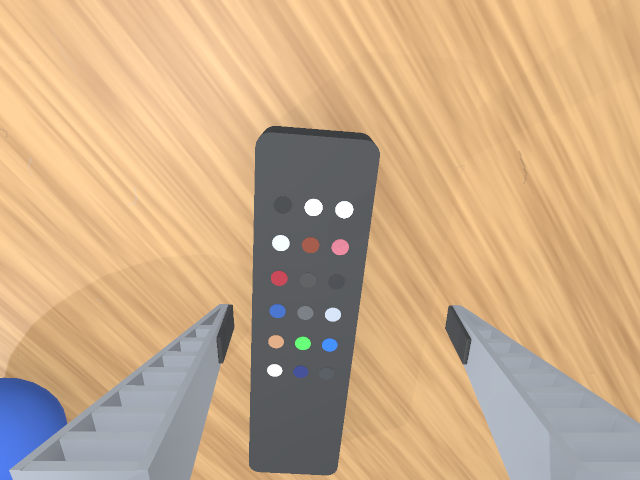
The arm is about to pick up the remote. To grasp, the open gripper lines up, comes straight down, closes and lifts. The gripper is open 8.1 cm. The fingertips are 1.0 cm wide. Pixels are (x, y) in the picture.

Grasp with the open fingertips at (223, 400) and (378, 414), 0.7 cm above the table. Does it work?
Yes
